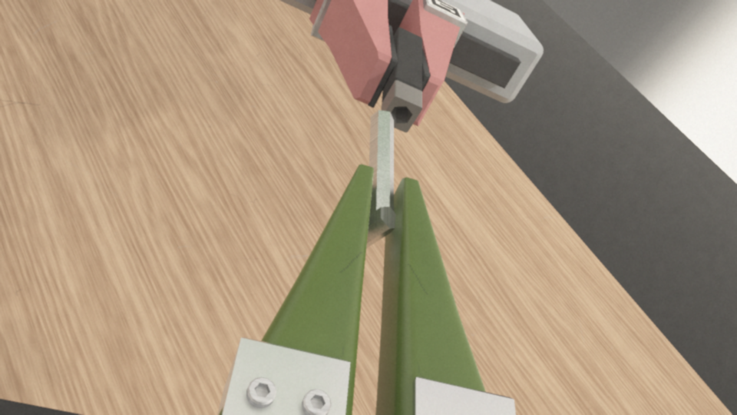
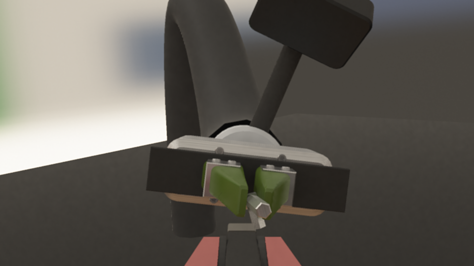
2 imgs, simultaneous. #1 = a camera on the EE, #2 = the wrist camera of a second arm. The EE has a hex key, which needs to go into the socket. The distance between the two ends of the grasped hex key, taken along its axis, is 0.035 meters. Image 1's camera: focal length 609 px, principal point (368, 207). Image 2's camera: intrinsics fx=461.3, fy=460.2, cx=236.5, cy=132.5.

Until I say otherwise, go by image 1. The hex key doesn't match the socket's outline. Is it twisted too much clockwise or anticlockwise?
clockwise
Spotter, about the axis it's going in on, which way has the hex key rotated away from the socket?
Clockwise
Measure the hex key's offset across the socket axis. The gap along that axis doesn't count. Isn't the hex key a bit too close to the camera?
Yes
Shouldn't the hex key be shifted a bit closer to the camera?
No
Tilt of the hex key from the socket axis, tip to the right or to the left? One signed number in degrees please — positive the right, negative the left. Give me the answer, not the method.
-2
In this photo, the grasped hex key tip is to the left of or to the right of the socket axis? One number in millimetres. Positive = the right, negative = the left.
-5
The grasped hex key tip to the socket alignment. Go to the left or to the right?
Right
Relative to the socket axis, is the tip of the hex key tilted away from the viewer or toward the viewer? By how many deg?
8 deg toward
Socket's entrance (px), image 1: (400, 114)
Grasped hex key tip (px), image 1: (382, 117)
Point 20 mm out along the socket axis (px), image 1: (398, 162)
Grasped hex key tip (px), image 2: (263, 210)
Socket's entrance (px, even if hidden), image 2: (241, 238)
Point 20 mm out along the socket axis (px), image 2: (241, 221)
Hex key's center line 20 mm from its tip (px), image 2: (255, 204)
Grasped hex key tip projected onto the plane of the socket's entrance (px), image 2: (266, 220)
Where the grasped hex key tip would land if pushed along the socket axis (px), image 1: (384, 88)
